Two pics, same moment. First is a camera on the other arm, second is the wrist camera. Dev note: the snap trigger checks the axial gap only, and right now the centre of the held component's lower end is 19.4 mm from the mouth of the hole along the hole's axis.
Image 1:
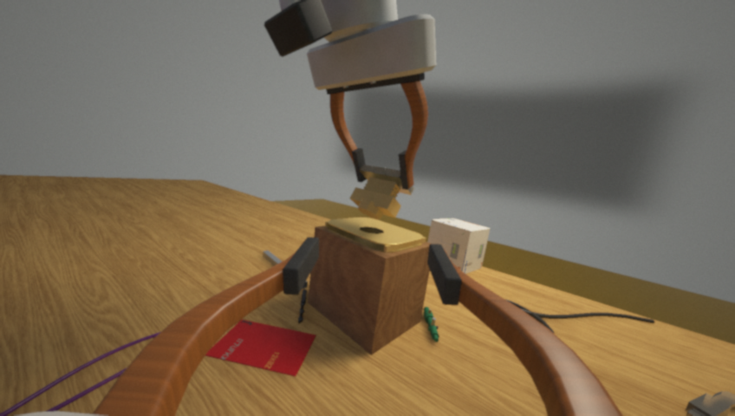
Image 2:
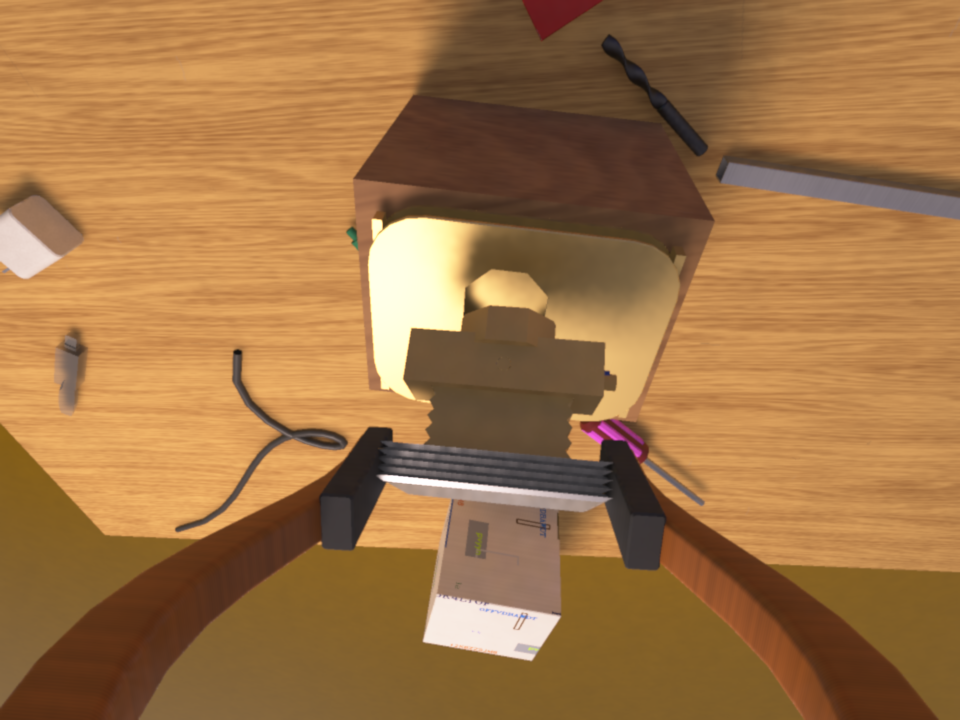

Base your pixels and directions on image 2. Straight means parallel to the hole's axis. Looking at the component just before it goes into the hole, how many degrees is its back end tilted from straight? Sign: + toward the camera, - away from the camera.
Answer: -31°

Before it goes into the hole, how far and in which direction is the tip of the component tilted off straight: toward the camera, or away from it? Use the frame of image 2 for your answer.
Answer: 31° toward the camera

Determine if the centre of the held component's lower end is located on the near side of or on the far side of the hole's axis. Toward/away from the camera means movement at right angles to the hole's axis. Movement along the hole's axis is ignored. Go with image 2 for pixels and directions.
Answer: Near side

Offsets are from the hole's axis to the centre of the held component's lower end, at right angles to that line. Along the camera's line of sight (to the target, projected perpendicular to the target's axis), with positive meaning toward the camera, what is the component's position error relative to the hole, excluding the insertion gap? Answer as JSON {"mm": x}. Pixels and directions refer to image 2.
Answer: {"mm": 6.7}
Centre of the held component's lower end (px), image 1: (368, 213)
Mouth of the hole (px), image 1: (371, 230)
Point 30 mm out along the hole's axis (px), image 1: (375, 204)
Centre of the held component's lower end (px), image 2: (509, 325)
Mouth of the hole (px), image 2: (504, 307)
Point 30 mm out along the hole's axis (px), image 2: (499, 363)
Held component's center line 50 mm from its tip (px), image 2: (493, 491)
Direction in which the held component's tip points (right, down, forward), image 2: [0.10, -0.94, 0.32]
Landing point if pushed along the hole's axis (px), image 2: (512, 290)
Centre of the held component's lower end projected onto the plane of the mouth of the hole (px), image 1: (366, 230)

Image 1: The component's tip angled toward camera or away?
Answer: toward

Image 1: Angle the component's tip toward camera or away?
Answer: away
